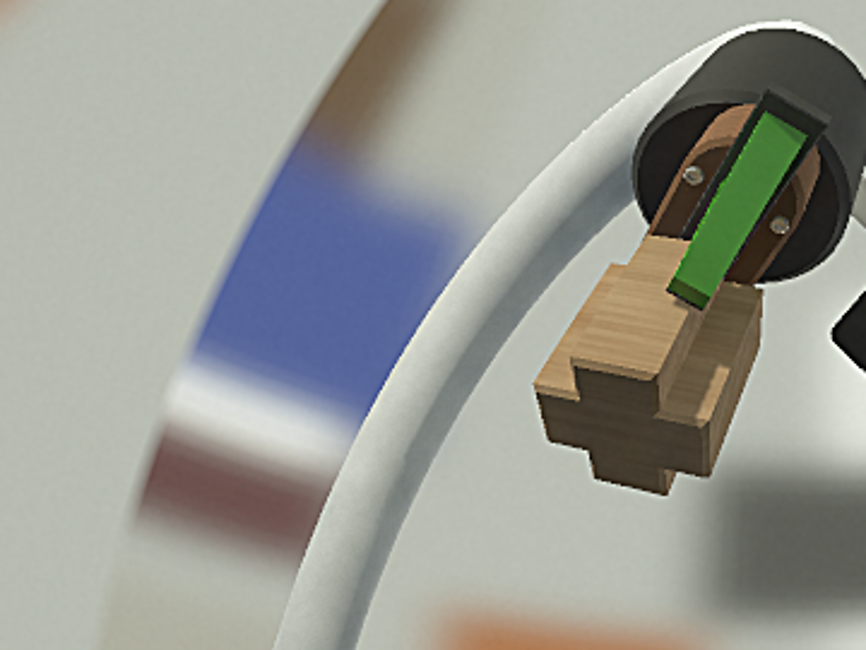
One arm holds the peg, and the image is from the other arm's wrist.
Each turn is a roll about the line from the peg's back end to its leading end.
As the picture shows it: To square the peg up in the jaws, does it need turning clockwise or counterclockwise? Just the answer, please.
Clockwise

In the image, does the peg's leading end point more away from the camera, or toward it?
Toward
